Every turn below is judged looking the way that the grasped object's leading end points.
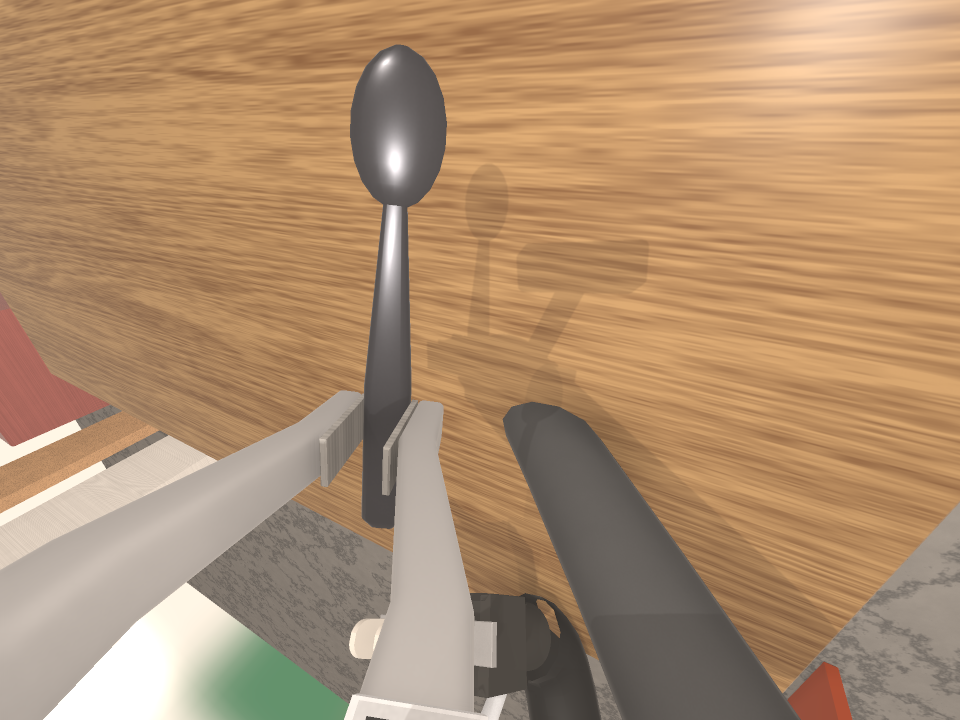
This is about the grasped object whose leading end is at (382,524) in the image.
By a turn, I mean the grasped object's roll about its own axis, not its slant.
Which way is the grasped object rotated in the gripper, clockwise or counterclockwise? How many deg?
5° counterclockwise
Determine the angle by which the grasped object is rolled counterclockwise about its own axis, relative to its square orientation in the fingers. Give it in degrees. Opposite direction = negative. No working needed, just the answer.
5
